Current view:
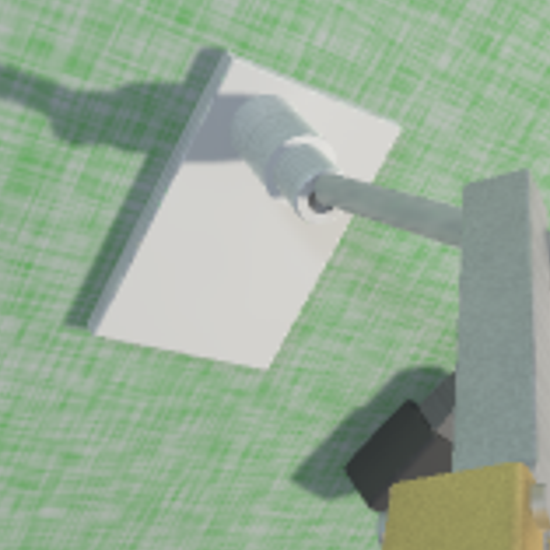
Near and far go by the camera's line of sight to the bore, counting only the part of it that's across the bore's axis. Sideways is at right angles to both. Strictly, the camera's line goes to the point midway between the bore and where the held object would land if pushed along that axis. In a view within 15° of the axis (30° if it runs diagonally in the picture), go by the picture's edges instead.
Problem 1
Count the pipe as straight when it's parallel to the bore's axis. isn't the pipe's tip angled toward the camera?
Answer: no

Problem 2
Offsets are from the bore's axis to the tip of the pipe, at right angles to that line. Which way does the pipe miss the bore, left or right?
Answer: right

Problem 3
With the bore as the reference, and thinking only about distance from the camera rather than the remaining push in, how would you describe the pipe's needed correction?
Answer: Further from the camera

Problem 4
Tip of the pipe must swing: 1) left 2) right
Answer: 2

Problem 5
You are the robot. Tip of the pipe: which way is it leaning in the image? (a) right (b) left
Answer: b

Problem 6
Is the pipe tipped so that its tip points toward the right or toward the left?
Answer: Its tip points toward the left.
